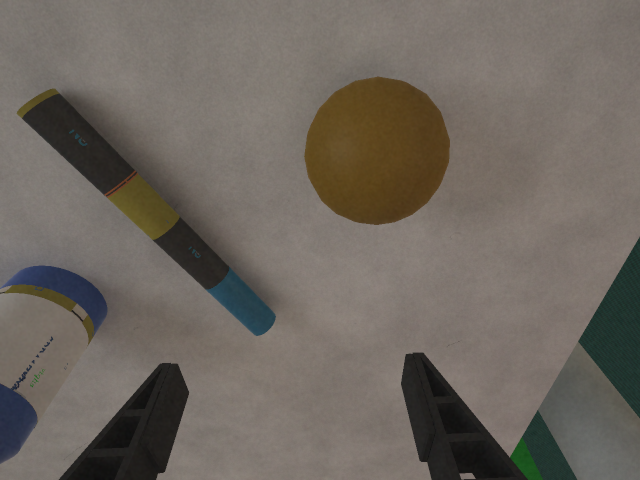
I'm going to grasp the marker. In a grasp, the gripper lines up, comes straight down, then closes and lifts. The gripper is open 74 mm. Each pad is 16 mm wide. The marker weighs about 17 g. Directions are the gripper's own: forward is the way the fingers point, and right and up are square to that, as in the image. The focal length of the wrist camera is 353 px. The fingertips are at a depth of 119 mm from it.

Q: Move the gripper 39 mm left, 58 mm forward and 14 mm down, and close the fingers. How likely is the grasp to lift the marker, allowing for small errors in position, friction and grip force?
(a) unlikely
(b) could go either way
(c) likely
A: a

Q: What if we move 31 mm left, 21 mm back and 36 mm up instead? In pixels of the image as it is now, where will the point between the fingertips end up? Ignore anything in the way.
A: (145, 360)

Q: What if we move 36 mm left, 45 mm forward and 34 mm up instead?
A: (199, 223)

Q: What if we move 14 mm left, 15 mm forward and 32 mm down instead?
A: (266, 390)
